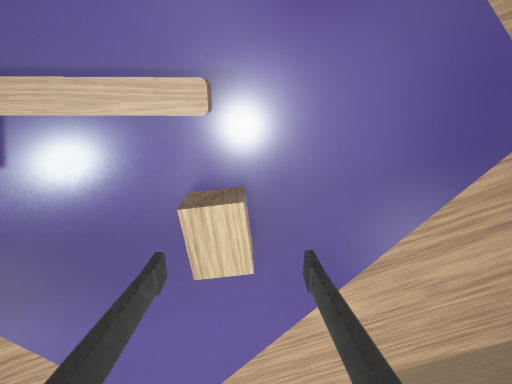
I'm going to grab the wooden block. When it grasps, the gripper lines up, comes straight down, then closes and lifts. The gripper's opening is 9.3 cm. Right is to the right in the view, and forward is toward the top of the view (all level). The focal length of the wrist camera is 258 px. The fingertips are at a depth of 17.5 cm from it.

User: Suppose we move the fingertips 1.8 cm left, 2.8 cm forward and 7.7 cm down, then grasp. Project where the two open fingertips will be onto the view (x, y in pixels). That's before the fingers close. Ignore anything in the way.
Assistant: [167, 187] and [269, 186]

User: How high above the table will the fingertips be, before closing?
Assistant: 1.1 cm

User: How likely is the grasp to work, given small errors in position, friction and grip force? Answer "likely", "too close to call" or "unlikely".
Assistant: too close to call

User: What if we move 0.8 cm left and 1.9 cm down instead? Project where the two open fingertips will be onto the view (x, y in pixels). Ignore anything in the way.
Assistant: [162, 248] and [287, 247]

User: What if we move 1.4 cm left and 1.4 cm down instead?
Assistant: [153, 252] and [281, 251]
